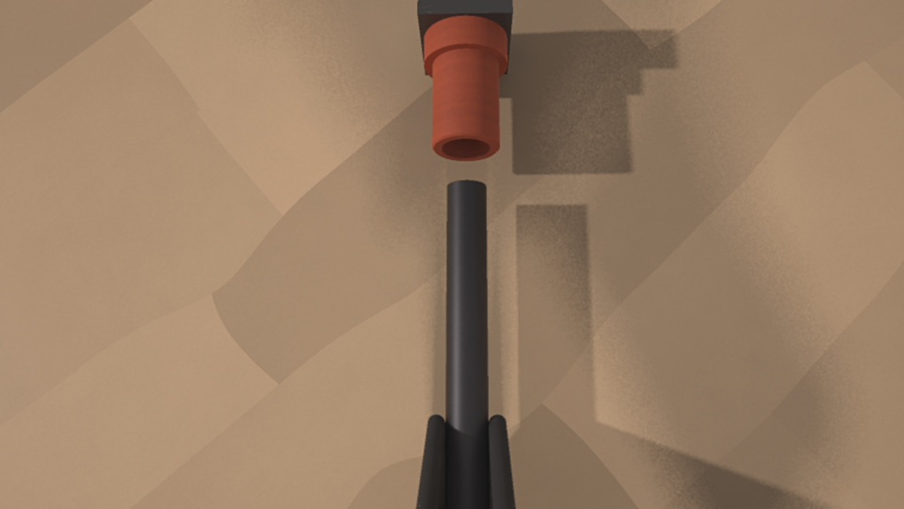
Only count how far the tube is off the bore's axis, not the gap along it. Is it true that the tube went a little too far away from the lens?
Yes
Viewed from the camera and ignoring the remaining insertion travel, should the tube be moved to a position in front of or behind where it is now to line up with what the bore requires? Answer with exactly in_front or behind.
in_front
